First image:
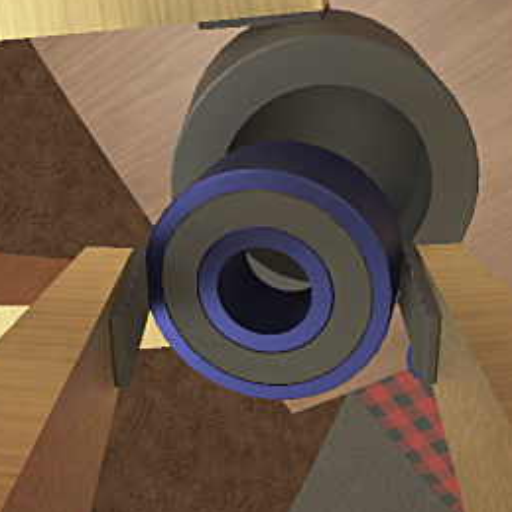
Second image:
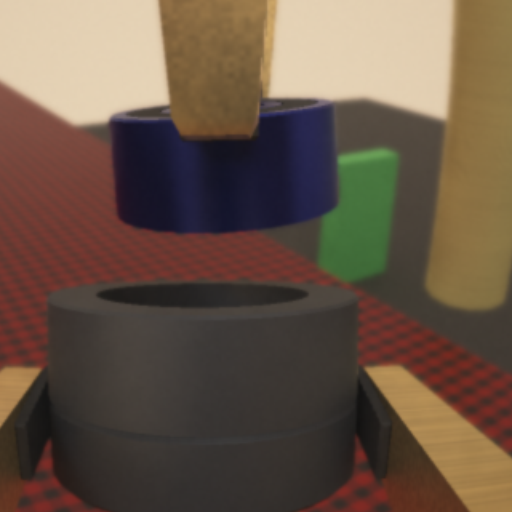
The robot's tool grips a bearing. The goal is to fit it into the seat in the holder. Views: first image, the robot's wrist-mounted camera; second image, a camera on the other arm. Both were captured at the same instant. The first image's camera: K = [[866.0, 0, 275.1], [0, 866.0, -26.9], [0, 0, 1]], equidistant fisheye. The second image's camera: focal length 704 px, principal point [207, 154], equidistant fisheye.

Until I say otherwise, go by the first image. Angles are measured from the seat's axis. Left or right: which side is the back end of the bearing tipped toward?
Left
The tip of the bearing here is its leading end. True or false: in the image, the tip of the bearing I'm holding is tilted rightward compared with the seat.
True
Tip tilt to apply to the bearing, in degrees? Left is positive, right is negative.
+13°
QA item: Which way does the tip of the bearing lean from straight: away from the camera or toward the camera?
The tip leans 4° away from the camera.
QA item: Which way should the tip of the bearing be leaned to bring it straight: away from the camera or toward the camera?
The tip should be leaned 4° toward the camera.
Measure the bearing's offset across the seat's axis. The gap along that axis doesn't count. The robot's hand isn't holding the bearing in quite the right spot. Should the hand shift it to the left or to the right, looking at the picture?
It should shift it to the right.
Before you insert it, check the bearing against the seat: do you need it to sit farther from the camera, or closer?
Closer
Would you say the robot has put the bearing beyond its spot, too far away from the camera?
Yes
